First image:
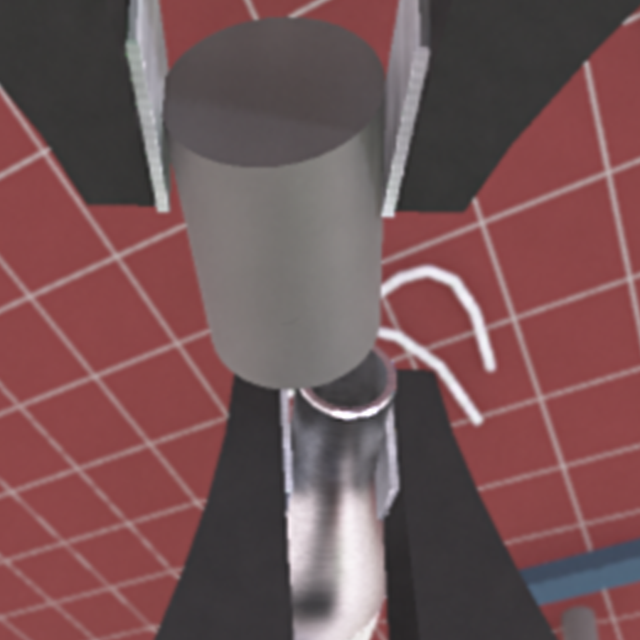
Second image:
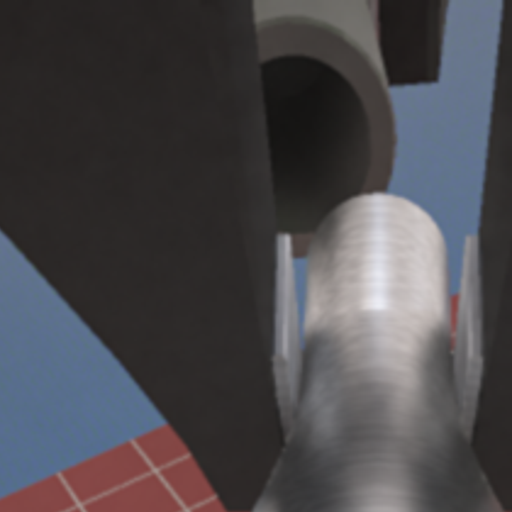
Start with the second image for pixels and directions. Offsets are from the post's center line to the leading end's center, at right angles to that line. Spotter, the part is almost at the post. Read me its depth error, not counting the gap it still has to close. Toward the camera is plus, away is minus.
+2 mm
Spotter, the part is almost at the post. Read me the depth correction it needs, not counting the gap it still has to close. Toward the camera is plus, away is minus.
-2 mm
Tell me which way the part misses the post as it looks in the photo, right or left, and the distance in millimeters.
Left, 8 millimeters
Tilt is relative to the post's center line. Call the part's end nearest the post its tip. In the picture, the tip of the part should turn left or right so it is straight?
left
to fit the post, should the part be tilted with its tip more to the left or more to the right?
left
